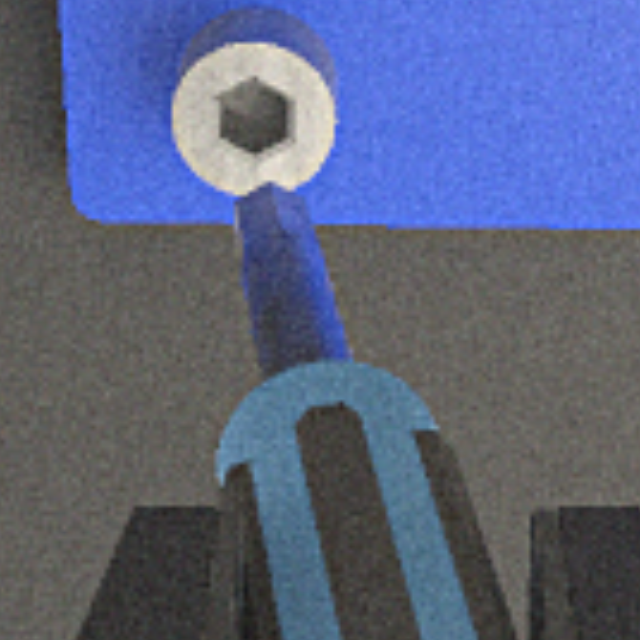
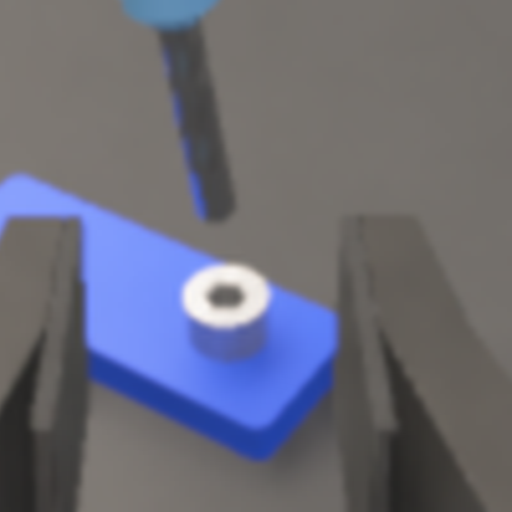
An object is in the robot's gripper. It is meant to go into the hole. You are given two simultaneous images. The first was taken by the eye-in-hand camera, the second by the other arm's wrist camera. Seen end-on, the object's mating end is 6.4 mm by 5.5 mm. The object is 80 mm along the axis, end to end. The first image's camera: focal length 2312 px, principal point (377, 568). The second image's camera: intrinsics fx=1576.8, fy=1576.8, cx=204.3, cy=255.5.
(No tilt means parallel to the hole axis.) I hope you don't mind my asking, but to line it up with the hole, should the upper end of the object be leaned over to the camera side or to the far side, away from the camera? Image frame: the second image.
Camera side
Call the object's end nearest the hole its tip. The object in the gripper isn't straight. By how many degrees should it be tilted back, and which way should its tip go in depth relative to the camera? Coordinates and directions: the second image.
4°, tip away from the camera
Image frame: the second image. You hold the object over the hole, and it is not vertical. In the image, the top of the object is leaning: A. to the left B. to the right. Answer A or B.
A
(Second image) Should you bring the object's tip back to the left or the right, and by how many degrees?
The left, 7°
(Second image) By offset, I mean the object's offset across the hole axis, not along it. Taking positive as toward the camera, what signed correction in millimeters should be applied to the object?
+2.4 mm
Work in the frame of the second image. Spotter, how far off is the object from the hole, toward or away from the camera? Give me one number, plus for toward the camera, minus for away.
-2.4 mm
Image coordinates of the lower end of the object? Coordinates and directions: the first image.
(269, 216)
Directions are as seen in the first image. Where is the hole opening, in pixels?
(253, 121)
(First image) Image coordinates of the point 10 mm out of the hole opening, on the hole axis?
(247, 169)
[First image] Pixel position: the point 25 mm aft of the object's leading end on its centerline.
(304, 360)
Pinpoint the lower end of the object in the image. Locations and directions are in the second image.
(217, 213)
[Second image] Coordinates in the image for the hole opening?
(226, 295)
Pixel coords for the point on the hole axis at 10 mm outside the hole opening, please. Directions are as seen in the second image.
(223, 249)
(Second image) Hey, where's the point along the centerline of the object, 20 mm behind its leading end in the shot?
(195, 108)
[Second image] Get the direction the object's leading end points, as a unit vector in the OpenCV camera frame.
[0.17, 0.77, 0.62]
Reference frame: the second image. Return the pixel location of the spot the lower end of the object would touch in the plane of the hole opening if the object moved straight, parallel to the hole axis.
(221, 285)
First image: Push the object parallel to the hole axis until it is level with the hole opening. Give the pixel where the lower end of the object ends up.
(277, 139)
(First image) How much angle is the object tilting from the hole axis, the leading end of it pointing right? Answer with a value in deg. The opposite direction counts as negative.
-8
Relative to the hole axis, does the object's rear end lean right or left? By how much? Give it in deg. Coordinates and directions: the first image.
8 degrees right
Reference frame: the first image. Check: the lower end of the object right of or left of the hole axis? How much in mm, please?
2.1 mm right
